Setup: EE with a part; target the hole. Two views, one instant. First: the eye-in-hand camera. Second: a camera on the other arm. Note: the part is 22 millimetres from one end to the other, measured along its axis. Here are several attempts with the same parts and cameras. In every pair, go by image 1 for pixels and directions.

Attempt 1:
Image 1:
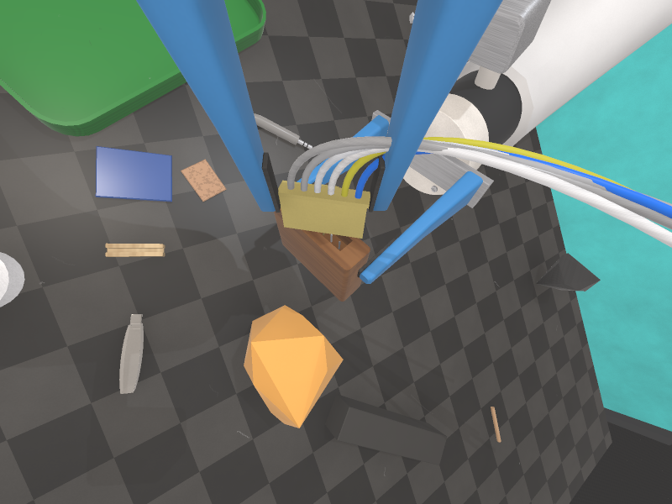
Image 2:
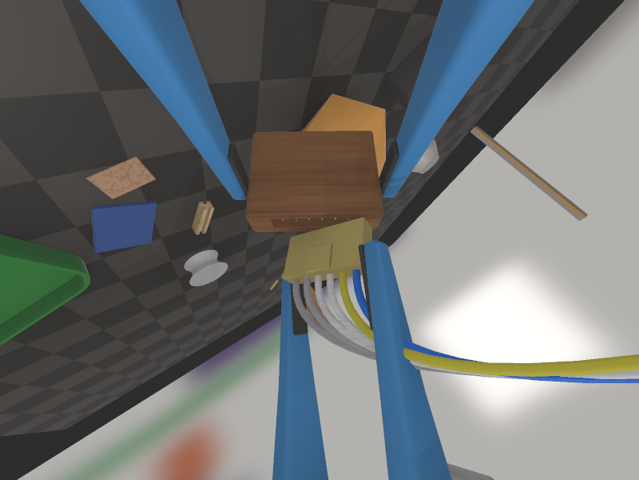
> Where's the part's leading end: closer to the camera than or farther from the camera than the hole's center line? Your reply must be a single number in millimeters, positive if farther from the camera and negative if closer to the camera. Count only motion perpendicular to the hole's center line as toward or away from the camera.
-5.8
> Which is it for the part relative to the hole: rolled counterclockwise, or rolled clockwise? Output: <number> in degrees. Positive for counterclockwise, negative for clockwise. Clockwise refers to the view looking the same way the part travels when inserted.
35
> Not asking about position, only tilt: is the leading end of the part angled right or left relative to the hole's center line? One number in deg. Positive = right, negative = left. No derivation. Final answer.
0
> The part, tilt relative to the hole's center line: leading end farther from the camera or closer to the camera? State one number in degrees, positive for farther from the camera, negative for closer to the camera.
-11
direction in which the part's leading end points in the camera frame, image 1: [-0.03, 0.64, 0.77]

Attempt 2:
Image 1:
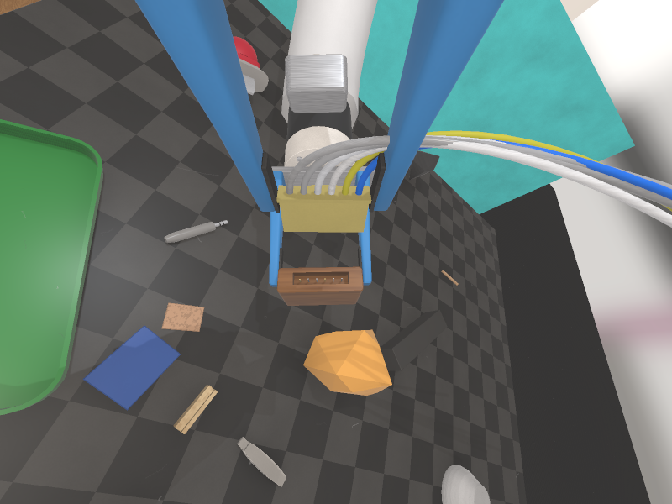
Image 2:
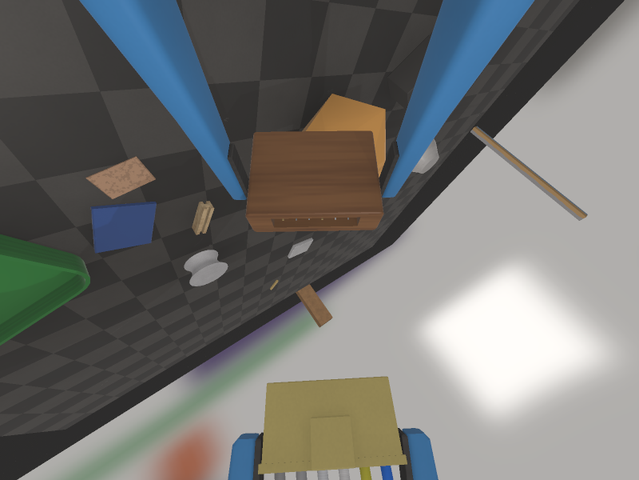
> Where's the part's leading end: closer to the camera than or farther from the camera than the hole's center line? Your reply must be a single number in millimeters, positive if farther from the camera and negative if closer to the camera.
8.0
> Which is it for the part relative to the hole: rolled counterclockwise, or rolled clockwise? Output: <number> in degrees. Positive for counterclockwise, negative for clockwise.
0
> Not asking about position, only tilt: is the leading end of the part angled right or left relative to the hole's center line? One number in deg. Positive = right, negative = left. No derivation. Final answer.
-2
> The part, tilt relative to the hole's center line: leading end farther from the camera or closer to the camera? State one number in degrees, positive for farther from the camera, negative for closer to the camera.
-14
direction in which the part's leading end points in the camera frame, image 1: [-0.05, 0.60, 0.80]
